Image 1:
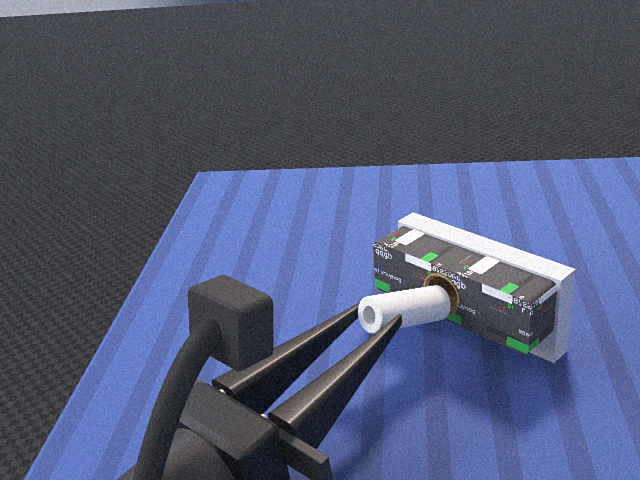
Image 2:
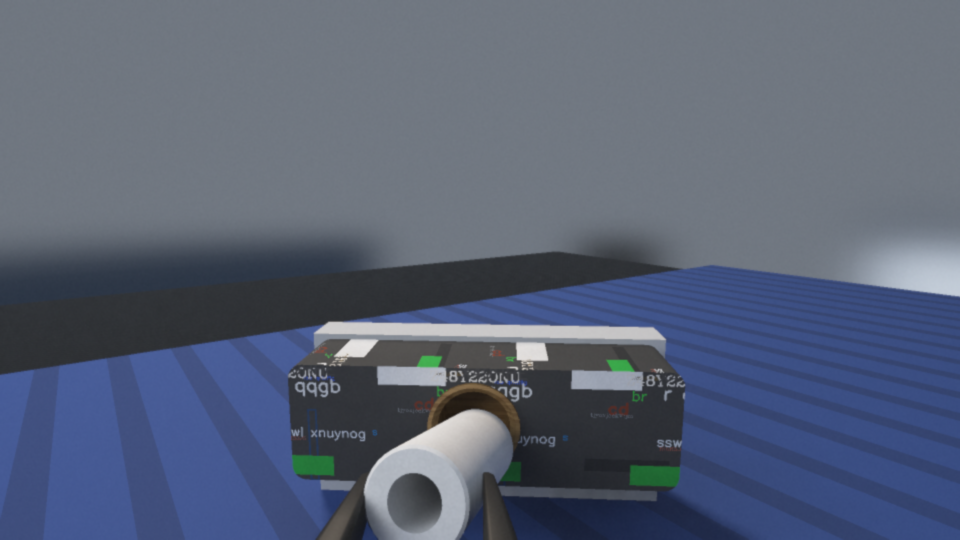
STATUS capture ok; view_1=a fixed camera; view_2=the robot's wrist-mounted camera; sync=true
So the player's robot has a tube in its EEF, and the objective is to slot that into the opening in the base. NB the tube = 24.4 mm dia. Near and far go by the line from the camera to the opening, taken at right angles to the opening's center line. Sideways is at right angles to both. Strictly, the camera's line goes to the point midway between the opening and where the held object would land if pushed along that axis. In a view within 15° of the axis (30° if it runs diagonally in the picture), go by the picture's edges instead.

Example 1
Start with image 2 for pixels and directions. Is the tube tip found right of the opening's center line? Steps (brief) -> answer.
Leading end at [476, 447], opening at [473, 428]
Gap along the axis ≈ 5.7 mm
Pushed straight in, it lands at [477, 439]
Its miss has a component of 5.3 px right
Scale that way ≈ 2.94 px/mm
Offset = 5.3 / 2.94 = 1.8 mm
Answer: yes

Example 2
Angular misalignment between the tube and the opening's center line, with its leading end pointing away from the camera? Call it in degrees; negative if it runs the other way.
15
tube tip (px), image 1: [437, 302]
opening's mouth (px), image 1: [441, 294]
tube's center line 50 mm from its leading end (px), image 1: [383, 312]
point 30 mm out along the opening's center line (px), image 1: [413, 313]
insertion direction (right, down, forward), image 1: [0.71, -0.39, 0.58]
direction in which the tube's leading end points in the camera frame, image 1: [0.81, -0.08, 0.58]
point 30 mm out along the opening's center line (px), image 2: [466, 476]
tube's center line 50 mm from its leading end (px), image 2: [431, 487]
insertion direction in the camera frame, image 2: [0.06, -0.16, 0.99]
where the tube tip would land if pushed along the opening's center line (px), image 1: [442, 299]
